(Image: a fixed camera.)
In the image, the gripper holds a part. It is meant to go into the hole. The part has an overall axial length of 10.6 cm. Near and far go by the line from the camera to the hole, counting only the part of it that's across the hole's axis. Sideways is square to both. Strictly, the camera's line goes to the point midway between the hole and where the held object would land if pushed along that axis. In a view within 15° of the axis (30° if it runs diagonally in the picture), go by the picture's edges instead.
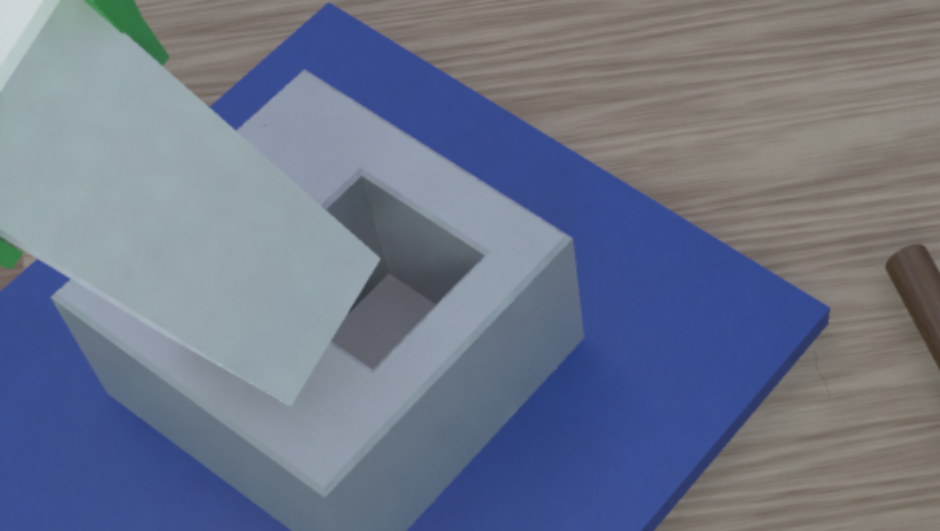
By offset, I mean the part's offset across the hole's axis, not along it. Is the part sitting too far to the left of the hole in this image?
Yes
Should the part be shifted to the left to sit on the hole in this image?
No
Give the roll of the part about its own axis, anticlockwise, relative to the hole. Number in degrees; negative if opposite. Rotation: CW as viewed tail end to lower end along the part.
5
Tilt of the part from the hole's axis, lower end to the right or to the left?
Right
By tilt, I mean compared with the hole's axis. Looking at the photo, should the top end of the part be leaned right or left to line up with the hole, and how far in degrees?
Right, 17°
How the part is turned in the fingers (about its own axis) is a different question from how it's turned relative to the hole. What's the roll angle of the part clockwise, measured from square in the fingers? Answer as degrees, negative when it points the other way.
-5
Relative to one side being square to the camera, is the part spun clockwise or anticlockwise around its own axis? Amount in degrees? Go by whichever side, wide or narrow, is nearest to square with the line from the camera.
Anticlockwise, 6°
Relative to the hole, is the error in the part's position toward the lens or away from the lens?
Toward the lens
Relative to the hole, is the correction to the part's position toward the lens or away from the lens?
Away from the lens
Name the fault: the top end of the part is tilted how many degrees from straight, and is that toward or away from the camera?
8 degrees toward the camera
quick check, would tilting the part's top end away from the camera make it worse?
no
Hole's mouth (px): [366, 266]
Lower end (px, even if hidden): [273, 298]
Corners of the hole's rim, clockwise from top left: [246, 280], [360, 172], [484, 252], [371, 367]
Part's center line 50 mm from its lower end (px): [134, 198]
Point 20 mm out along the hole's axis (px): [348, 207]
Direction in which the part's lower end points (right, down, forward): [0.24, 0.28, 0.93]
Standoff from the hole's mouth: 10.0 mm
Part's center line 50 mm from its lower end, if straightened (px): [209, 133]
